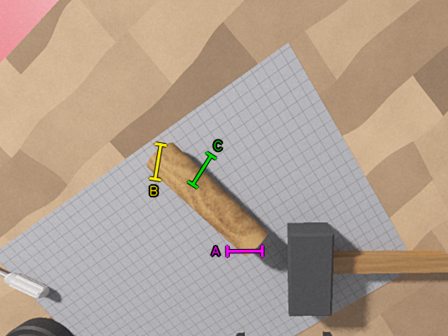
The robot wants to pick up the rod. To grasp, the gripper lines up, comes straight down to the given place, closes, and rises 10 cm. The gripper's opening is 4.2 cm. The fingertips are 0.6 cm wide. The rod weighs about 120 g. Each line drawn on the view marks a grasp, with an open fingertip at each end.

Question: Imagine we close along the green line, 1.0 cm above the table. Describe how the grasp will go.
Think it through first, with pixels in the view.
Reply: Open fingertips: [192, 184] and [211, 155]
Way in: a finger hits the rod at [185, 189].
Answer: A finger hits the rod on the way in.
